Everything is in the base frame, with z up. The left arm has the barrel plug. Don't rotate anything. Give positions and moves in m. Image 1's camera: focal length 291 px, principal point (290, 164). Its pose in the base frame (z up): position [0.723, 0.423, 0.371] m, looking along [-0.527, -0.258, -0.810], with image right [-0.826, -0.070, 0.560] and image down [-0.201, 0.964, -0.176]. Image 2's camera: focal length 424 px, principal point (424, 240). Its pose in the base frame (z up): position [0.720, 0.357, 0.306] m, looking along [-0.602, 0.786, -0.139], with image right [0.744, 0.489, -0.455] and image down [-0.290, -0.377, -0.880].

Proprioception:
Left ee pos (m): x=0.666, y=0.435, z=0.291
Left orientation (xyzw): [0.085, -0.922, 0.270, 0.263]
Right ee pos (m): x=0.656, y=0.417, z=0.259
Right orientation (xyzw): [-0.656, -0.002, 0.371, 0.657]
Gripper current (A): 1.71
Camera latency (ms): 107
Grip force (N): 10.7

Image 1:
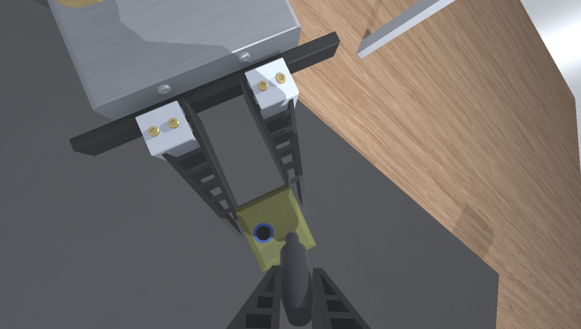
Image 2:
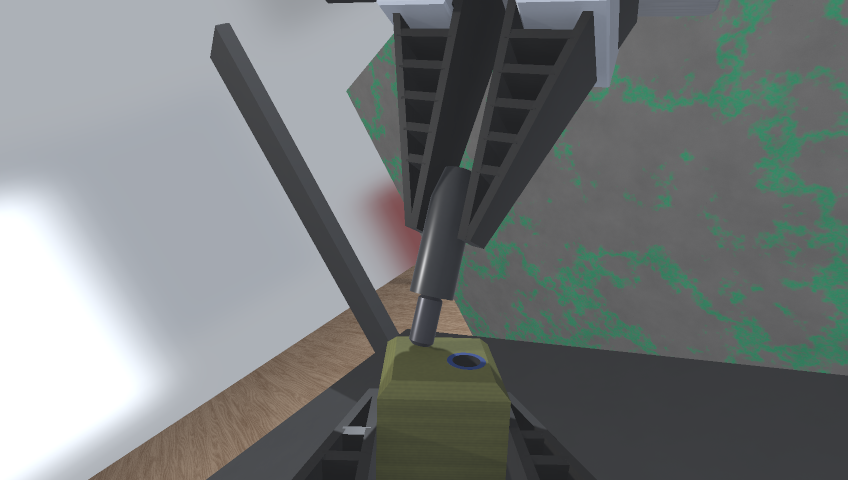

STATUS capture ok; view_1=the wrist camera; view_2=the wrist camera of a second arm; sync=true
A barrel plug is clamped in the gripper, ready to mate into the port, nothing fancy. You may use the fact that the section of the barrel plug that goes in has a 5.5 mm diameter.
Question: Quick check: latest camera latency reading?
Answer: 107 ms
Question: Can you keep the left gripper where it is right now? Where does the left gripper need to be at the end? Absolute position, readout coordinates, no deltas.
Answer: x=0.666, y=0.435, z=0.291
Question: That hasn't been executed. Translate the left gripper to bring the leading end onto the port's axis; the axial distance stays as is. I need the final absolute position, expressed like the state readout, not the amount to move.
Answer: x=0.676, y=0.434, z=0.286
